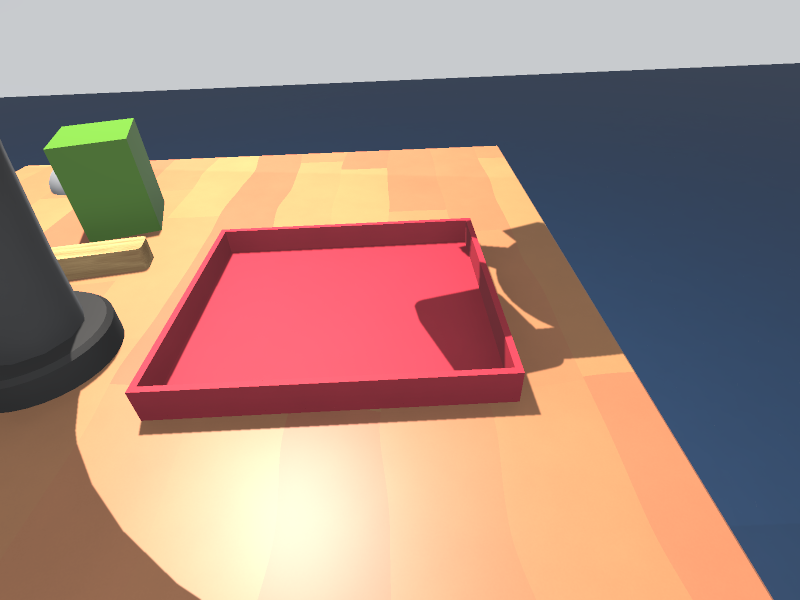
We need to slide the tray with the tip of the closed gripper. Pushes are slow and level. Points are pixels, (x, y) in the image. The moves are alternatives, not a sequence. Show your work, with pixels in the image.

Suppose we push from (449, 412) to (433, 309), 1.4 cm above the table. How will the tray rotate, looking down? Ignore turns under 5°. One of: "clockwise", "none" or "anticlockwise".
Center of mass: (341, 304)
Looking along the push, its line passes 6.1 cm right of the center of mass.
Pushing on the right turns it counterclockwise.
Answer: anticlockwise

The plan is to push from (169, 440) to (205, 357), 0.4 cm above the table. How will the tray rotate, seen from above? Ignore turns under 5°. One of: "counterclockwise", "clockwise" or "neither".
Center of mass: (341, 304)
Looking along the push, its line passes 7.8 cm left of the center of mass.
Pushing on the left turns it clockwise.
Answer: clockwise
